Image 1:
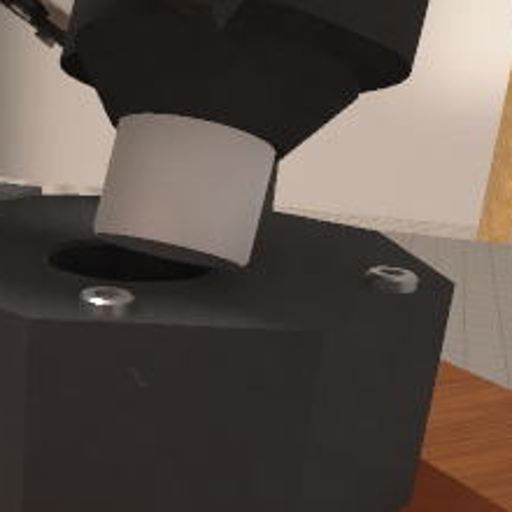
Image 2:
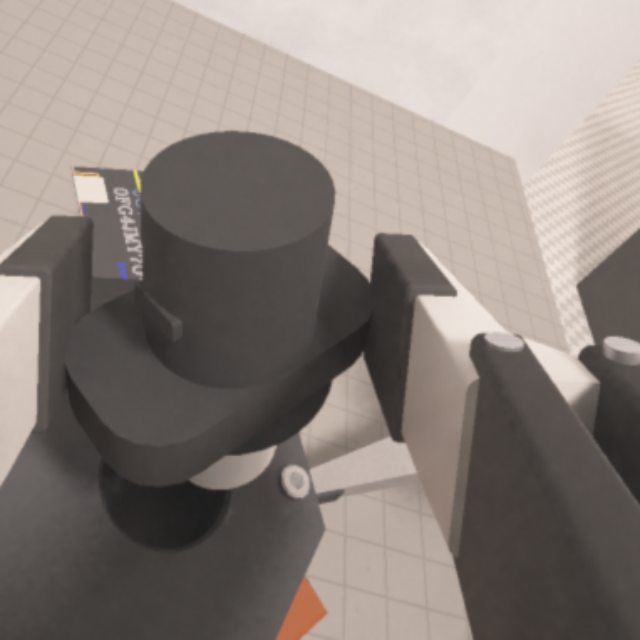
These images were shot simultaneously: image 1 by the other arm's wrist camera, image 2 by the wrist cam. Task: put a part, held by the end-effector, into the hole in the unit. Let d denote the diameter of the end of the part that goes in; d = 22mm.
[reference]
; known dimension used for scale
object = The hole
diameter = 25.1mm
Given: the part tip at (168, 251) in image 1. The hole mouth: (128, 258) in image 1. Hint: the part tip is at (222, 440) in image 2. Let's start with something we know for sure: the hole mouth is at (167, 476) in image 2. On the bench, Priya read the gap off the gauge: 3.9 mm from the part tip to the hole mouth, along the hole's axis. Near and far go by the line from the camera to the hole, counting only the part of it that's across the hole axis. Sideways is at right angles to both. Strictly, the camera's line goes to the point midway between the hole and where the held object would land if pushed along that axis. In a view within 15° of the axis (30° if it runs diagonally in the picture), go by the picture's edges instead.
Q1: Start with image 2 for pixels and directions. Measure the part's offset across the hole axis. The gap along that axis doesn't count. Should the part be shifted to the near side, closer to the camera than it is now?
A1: Yes

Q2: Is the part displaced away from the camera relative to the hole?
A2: Yes

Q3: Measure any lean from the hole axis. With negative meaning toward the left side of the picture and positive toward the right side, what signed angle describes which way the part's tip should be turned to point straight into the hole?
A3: -20°

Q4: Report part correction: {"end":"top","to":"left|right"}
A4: {"end":"top","to":"right"}
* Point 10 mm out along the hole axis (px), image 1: (133, 193)
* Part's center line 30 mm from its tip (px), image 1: (220, 40)
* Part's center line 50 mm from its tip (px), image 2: (234, 259)
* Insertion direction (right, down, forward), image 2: [-0.45, 0.70, 0.55]
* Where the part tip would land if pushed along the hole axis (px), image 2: (215, 448)
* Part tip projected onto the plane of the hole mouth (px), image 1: (165, 278)

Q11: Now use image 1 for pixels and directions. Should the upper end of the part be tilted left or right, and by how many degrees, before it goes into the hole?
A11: Left, 9 degrees

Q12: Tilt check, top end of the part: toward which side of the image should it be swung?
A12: Left
